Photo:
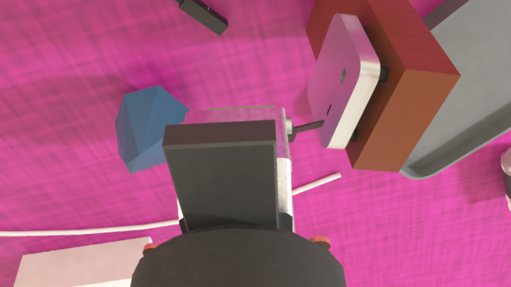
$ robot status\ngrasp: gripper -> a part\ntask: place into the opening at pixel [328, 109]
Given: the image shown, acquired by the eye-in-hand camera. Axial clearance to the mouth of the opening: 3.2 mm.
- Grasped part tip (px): (323, 122)
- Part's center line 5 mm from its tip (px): (308, 126)
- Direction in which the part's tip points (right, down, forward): [0.96, -0.24, 0.16]
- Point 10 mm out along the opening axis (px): (301, 107)
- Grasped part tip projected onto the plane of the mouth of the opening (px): (332, 123)

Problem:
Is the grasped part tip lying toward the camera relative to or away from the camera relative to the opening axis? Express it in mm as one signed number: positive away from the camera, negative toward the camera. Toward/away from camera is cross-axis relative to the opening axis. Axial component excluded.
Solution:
-4

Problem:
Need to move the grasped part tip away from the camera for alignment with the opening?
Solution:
Yes

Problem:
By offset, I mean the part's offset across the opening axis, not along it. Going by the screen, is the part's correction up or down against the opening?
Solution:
The correction is up on the screen.

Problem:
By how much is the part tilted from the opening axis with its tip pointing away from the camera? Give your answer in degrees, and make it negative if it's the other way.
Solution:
-2

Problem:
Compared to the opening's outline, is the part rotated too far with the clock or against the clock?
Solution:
with

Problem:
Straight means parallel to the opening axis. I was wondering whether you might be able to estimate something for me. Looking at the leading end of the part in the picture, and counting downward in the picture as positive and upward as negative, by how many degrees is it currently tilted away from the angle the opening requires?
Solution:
-18°

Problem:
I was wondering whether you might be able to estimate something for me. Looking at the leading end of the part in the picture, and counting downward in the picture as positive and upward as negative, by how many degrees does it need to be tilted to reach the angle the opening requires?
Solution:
+18°
